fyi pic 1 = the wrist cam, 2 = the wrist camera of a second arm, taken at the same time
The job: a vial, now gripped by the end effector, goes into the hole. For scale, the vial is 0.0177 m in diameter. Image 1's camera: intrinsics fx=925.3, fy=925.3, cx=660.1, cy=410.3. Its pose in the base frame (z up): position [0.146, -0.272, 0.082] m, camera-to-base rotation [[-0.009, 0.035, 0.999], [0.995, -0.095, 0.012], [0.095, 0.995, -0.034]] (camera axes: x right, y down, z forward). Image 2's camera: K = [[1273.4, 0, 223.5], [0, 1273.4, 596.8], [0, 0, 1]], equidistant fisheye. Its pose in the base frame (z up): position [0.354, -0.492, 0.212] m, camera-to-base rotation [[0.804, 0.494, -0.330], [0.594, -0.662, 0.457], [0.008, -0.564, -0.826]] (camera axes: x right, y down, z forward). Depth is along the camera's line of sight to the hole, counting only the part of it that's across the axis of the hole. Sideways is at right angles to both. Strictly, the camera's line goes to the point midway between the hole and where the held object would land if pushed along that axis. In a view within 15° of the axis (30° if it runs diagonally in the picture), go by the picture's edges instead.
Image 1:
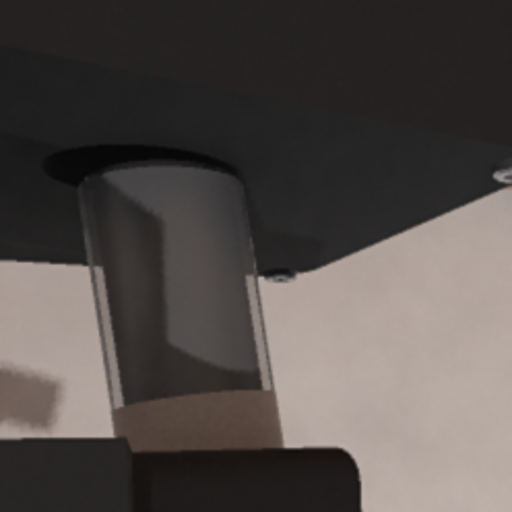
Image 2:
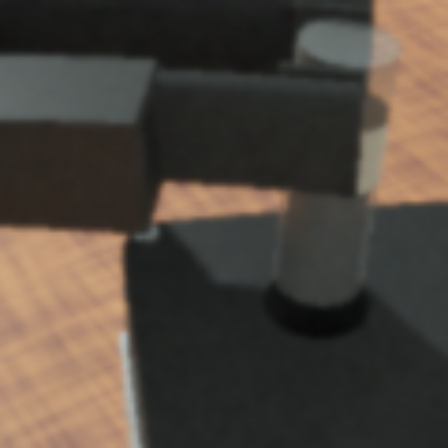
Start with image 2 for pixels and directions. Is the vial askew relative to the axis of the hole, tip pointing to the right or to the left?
left
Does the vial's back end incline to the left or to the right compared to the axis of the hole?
right
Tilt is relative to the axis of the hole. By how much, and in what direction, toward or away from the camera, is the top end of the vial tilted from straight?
3° away from the camera
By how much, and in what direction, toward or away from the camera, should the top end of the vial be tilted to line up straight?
3° toward the camera
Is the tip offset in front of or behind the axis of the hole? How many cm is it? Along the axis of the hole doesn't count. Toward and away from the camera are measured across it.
0.41 cm behind
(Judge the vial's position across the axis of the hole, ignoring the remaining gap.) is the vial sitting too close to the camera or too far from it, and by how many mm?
too far from the camera, 4.1 mm
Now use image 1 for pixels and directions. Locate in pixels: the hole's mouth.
(144, 173)
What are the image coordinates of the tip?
(162, 182)
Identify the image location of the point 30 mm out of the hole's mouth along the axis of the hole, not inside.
(162, 416)
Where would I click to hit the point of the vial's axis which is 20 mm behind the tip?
(187, 346)
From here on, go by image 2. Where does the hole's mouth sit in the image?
(317, 302)
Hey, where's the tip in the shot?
(317, 280)
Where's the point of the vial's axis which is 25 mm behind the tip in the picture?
(331, 176)
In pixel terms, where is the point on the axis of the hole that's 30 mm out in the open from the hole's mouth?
(327, 181)
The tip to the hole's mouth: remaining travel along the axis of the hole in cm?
0.21 cm
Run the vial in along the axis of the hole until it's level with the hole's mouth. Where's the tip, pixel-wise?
(316, 288)
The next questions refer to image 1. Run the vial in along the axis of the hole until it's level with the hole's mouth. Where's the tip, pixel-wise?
(161, 164)
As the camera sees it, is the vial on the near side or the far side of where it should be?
the near side
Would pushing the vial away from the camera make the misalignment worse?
No
